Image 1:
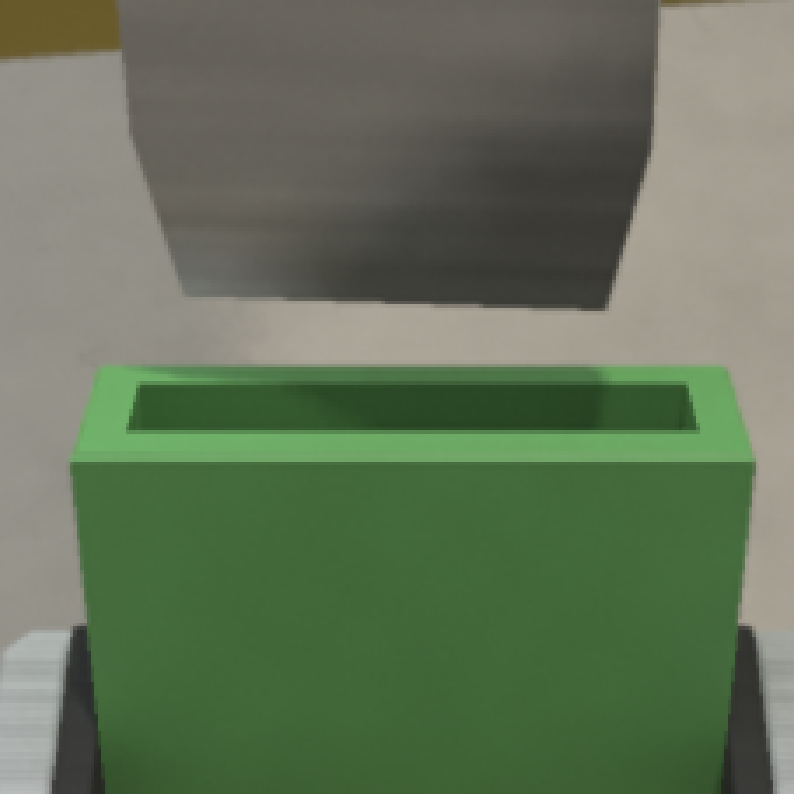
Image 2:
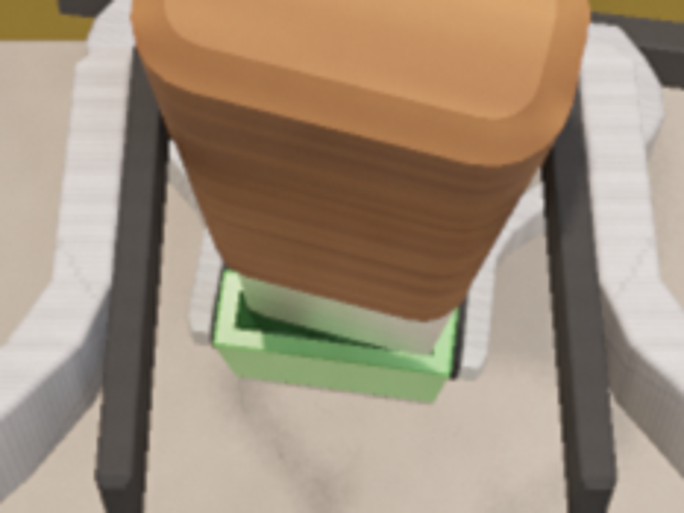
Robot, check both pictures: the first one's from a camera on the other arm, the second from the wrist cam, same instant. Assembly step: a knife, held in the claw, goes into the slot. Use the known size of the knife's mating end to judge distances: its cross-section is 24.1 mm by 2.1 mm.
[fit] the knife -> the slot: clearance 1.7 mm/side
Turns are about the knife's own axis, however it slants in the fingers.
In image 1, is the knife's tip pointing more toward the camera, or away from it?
Away
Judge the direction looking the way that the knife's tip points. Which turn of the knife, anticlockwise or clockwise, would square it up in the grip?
Anticlockwise
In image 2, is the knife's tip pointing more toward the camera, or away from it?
Away
